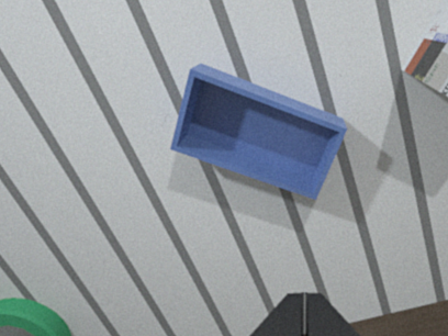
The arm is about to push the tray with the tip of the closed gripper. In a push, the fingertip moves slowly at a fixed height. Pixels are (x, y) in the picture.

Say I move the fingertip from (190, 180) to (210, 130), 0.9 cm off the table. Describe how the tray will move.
It slides, and turns clockwise by about 20° (seen from above).

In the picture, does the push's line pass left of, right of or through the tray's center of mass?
Left of it

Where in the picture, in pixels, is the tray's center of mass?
(260, 131)

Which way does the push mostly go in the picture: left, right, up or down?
up
